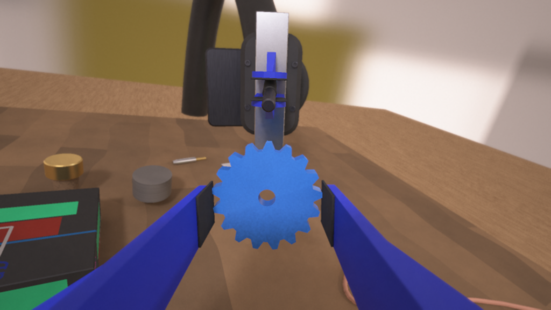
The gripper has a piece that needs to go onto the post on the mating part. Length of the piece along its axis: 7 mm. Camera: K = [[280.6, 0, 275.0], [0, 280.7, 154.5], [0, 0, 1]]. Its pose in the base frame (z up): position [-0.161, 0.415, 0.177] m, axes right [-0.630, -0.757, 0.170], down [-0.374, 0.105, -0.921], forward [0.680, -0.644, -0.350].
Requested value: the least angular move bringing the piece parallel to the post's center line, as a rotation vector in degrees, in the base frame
[-10, -12, 3]
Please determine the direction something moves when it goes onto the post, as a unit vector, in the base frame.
[0.77, -0.63, 0.06]
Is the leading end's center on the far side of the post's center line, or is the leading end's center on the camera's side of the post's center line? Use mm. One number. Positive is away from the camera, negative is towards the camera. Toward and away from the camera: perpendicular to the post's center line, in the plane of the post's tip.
34
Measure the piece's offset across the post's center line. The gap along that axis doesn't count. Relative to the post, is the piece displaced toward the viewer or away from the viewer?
Away from the viewer
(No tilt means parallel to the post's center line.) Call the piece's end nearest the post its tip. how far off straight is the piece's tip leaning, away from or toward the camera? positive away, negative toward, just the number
+15.2°
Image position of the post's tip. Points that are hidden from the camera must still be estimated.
(268, 105)
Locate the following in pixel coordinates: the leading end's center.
(267, 192)
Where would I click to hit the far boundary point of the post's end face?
(268, 111)
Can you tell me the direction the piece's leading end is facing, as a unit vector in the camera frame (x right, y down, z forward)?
[0.00, -0.15, 0.99]
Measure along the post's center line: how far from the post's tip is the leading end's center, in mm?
Can't tell exactly from nearly end-on: about 3 to 16 mm. A look from the side would help.
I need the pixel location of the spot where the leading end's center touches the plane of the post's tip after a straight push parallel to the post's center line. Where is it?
(268, 180)
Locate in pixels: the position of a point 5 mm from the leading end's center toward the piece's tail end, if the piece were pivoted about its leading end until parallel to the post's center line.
(267, 199)
